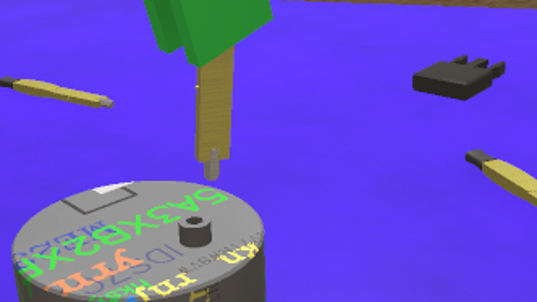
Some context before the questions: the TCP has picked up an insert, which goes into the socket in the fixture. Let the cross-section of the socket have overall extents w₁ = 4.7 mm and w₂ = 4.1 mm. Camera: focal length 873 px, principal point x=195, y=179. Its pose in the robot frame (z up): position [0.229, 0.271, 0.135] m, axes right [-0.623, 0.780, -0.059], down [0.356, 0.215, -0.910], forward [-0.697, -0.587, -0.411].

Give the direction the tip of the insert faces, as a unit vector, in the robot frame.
[-0.03, -0.12, -0.99]

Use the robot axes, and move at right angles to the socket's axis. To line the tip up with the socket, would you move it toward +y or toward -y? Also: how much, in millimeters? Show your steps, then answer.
Move to the right ≈ -4.9 mm, along [-0.64, 0.77, 0.00]
Move away from the viewer ≈ 5.9 mm, along [-0.77, -0.64, 0.00]
y: -4.9 × 0.77 + 5.9 × -0.64 = -7.5 mm
Answer: -y, 7.5 mm

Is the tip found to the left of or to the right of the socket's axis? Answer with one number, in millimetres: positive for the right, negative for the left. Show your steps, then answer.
Tip at x=211, y=178, socket at x=194, y=220
Gap along the axis ≈ 14.2 mm
Pushed straight in, it lands at x=214, y=230
Its miss has a component of 19.5 px to the right
Scale that way ≈ 3.99 px/mm
Offset = 19.5 / 3.99 = 4.9 mm
Answer: 4.9

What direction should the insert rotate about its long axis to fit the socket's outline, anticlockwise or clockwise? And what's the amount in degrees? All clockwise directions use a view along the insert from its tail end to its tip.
Can't tell exactly from this view: somewhere between 14 degrees anticlockwise and 60 degrees anticlockwise. A closer look or another angle would help.

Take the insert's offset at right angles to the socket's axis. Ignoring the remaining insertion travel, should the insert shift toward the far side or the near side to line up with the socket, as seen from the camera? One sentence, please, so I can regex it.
It should shift toward the far side.

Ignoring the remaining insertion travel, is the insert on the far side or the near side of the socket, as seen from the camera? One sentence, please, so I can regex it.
It is on the near side.

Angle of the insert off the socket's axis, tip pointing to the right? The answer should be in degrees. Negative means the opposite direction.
-4

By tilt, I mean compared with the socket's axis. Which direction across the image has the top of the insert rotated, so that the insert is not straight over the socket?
Right

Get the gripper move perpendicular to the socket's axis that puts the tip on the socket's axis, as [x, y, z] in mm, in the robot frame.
[-1.5, -7.6, 0.0]

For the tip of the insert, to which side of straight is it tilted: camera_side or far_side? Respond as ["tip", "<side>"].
["tip", "far_side"]

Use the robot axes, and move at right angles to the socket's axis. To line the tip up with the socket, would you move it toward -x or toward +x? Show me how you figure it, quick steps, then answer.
Move to the right ≈ -4.9 mm, along [-0.64, 0.77, 0.00]
Move away from the viewer ≈ 5.9 mm, along [-0.77, -0.64, 0.00]
x: -4.9 × -0.64 + 5.9 × -0.77 = -1.4 mm
Answer: -x
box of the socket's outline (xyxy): [186, 216, 202, 224]
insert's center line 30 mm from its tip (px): x=215, y=62
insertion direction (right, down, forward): [0.06, 0.91, 0.41]
